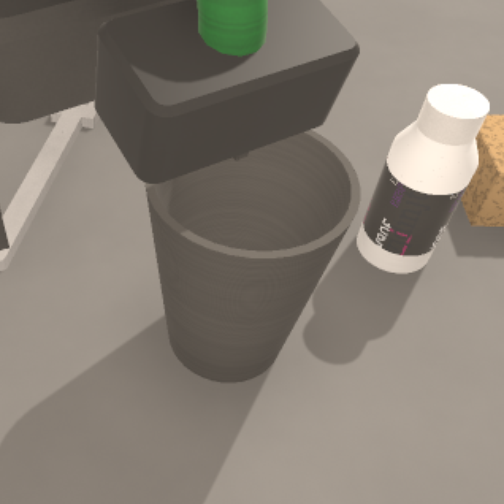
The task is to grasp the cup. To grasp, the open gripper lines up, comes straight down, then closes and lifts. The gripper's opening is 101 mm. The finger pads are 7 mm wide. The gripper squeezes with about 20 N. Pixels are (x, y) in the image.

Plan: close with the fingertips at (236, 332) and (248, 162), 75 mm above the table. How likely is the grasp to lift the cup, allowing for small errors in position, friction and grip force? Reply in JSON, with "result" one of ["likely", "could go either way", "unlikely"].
{"result": "likely"}
